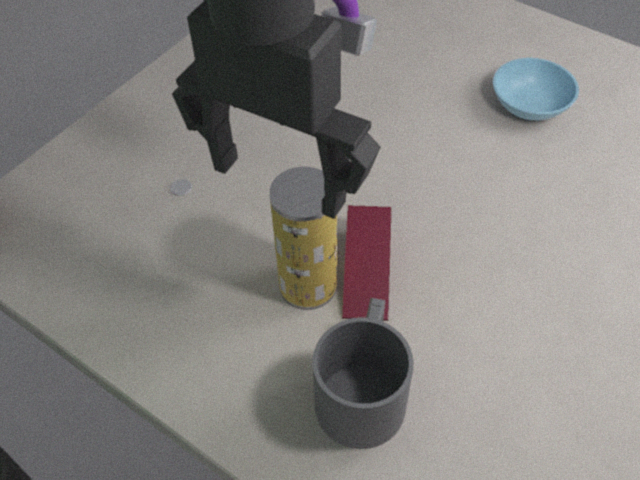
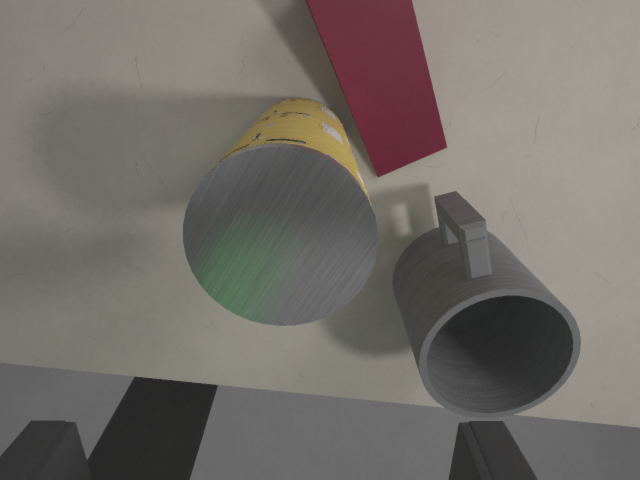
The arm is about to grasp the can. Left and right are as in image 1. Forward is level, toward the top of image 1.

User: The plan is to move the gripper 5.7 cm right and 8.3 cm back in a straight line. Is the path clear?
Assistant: Yes
